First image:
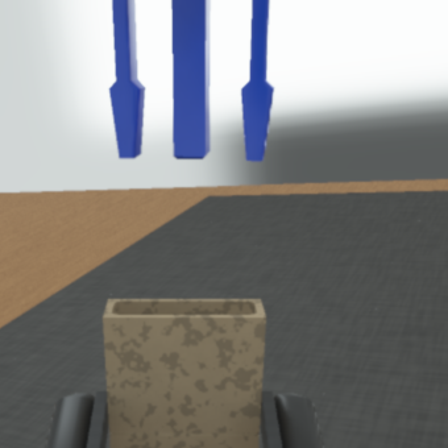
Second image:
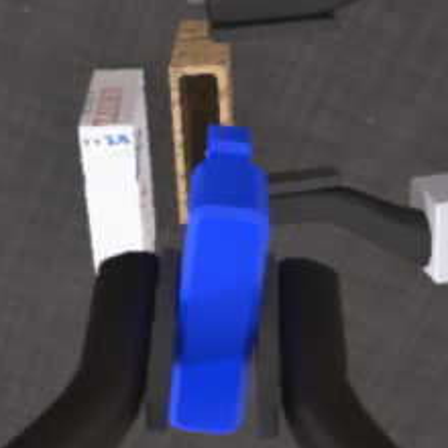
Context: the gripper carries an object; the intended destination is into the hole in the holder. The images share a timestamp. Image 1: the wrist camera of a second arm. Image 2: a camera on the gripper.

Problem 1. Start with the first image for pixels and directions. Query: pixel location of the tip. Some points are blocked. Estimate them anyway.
(191, 157)
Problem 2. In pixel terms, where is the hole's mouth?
(184, 307)
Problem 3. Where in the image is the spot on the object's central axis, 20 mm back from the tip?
(191, 8)
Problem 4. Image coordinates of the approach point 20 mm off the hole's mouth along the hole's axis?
(184, 191)
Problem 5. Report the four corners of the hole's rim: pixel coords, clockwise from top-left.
(114, 301), (254, 301), (257, 314), (111, 314)
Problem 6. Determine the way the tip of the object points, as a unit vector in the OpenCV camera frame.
[0.01, 0.90, 0.43]
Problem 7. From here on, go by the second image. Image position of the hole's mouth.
(202, 146)
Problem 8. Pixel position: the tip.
(221, 198)
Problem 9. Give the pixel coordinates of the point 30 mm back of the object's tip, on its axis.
(217, 299)
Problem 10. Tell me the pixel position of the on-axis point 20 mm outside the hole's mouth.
(197, 191)
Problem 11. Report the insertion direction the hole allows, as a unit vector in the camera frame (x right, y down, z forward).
[0.03, -0.38, 0.92]
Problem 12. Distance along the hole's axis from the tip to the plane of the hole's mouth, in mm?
26.0 mm
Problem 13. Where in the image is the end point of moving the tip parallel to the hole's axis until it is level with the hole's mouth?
(224, 139)
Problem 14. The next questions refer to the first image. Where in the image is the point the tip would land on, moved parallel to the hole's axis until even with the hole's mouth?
(191, 315)
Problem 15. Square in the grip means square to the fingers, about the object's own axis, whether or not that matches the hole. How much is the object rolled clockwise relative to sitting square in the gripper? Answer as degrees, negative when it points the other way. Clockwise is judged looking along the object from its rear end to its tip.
3.9
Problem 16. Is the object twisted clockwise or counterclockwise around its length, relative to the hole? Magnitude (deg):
clockwise, 9.2°
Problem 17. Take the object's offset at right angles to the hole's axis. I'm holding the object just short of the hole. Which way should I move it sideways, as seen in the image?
Left.
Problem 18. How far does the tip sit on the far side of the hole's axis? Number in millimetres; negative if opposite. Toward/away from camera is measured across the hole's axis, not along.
-3.7
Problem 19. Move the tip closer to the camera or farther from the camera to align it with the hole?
farther
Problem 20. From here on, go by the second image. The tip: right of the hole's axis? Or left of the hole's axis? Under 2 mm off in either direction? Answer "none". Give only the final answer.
right
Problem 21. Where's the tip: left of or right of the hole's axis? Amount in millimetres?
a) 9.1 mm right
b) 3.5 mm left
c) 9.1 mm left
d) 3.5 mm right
d
